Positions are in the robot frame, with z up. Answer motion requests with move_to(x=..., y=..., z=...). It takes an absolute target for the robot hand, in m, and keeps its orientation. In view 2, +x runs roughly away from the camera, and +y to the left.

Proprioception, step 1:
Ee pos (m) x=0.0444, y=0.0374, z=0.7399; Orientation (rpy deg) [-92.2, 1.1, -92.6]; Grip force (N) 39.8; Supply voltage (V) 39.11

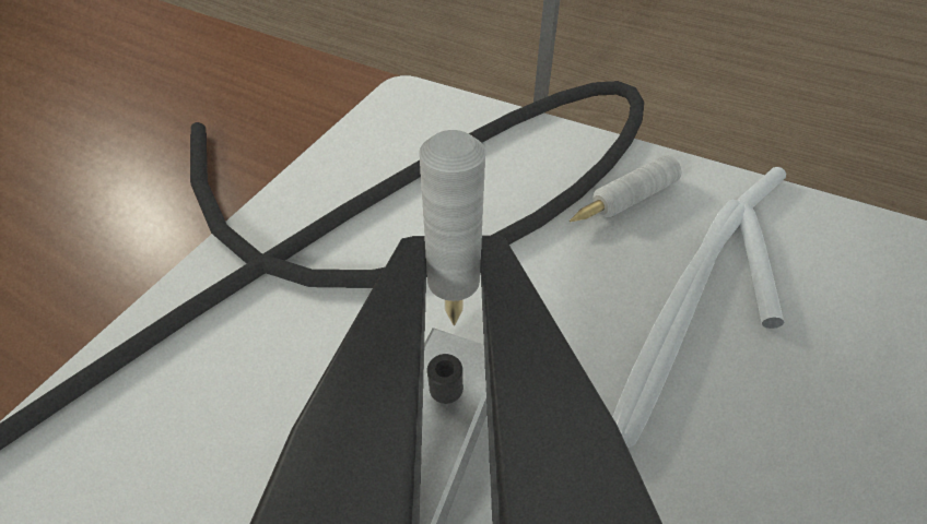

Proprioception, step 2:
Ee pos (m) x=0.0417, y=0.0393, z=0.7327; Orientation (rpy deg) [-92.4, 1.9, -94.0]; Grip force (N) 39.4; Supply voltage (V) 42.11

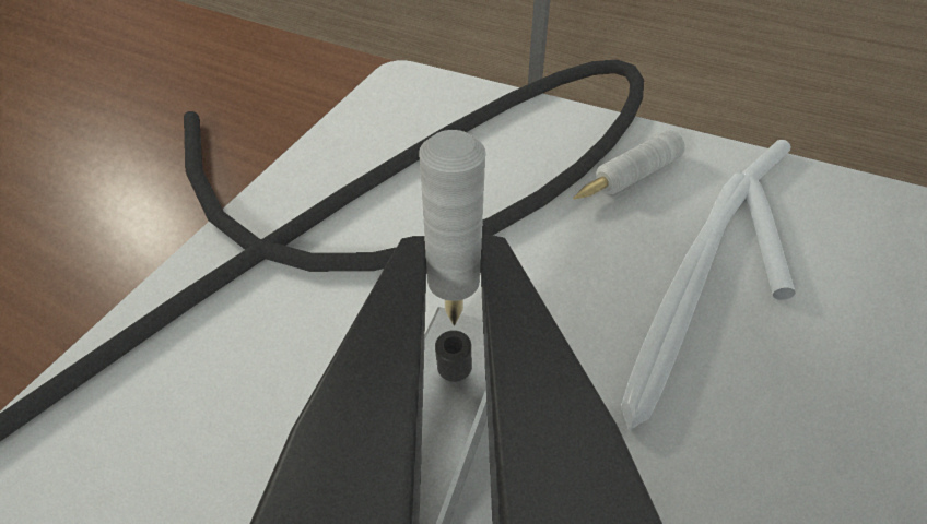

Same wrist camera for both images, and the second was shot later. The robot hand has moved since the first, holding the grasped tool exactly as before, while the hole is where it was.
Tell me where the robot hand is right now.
x=0.0417, y=0.0393, z=0.7327

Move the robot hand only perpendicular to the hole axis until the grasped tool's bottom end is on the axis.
move_to(x=0.0368, y=0.0400, z=0.7327)
